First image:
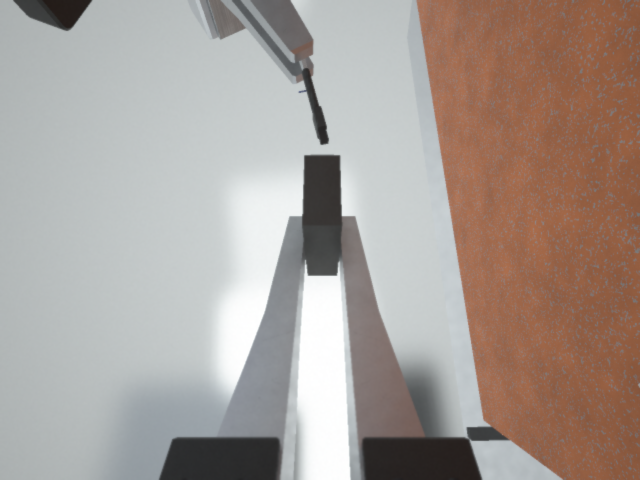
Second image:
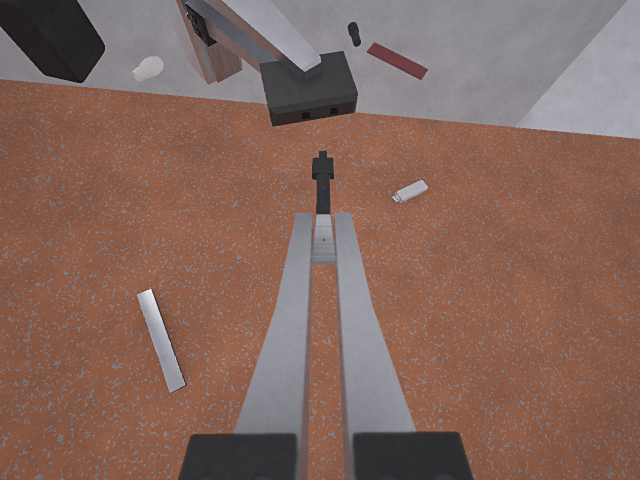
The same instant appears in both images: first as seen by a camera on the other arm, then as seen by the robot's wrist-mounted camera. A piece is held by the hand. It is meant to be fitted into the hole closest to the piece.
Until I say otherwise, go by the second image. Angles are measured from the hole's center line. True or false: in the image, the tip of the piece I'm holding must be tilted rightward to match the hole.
False
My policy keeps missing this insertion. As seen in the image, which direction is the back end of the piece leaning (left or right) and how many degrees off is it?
Left, 10 degrees
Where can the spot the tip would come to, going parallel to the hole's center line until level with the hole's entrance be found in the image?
(312, 115)
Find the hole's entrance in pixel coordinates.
(306, 115)
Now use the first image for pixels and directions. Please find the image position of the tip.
(324, 142)
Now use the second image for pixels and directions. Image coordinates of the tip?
(322, 153)
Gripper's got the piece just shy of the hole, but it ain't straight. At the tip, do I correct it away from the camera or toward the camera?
Toward
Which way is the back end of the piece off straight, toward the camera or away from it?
Toward the camera, by 16°.
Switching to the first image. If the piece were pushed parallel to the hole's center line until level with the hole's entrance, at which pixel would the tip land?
(324, 184)
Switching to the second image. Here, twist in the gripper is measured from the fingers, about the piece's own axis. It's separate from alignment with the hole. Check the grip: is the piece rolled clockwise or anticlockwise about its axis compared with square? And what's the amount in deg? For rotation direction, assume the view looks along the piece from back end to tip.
Can't tell exactly from this view: somewhere between 10 degrees clockwise and 21 degrees anticlockwise. A closer look or another angle would help.
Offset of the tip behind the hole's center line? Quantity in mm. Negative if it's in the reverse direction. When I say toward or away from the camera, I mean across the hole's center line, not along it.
1.2
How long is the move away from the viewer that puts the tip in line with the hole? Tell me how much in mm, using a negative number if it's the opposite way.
-1.2
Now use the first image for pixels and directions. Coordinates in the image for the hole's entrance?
(322, 180)
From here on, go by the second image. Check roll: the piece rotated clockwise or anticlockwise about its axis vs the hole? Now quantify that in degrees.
Hard to tell from this view: somewhere between 21 degrees clockwise and 10 degrees anticlockwise. I'd look again from closer, or from another side.
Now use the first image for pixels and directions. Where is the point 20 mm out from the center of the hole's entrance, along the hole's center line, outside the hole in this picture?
(322, 140)
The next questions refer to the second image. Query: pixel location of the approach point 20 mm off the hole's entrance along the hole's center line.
(315, 150)
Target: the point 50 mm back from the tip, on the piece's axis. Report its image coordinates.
(323, 246)
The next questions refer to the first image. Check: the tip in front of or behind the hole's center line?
Behind
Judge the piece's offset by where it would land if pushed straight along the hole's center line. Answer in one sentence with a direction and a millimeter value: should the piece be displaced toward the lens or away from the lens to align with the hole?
It should be displaced 2.9 mm toward the lens.
